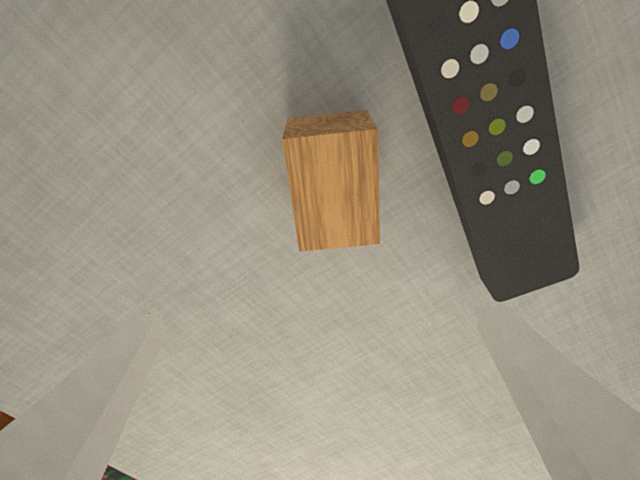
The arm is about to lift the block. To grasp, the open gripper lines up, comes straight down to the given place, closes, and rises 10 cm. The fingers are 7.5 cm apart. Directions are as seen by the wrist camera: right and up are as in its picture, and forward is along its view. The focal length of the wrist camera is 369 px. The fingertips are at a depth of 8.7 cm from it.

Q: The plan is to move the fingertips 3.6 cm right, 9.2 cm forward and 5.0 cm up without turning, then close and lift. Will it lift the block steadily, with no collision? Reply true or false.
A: false
